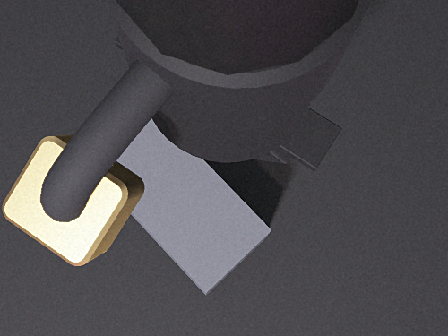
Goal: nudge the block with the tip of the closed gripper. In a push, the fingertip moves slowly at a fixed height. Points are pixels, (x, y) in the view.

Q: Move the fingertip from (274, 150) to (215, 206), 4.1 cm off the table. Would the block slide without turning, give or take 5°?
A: No.
